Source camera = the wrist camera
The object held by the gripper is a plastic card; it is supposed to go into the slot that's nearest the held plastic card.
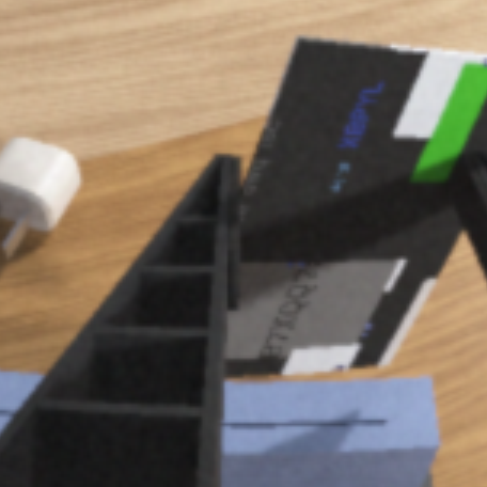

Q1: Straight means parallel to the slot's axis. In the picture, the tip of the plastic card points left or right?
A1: left
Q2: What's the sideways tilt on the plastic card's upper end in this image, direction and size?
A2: Right, 16°
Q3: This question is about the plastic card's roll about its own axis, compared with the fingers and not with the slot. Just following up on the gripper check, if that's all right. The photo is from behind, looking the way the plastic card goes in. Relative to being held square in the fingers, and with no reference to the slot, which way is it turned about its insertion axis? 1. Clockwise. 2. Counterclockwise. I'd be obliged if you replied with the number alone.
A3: 2
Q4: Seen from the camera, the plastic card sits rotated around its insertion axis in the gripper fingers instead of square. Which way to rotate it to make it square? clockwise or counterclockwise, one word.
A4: clockwise
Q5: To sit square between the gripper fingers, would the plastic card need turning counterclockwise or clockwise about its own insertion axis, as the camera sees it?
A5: Clockwise
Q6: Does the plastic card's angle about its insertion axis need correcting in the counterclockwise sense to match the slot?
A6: No.
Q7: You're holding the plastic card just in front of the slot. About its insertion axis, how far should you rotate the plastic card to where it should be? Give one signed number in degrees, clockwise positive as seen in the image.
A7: +16°
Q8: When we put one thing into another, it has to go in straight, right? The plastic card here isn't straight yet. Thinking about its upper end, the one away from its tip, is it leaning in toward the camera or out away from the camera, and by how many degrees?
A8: Out away from the camera, 15 degrees.
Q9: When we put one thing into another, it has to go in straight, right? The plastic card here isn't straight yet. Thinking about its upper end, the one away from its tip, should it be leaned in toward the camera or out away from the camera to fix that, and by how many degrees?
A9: In toward the camera, 15 degrees.
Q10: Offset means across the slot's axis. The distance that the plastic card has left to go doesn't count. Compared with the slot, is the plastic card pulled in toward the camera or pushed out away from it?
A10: Pushed out
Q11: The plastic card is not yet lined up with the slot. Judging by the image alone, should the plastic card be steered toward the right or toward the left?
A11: Toward the left
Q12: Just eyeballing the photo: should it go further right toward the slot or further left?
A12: It should go further left.
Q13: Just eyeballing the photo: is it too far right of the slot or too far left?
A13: It's too far right.
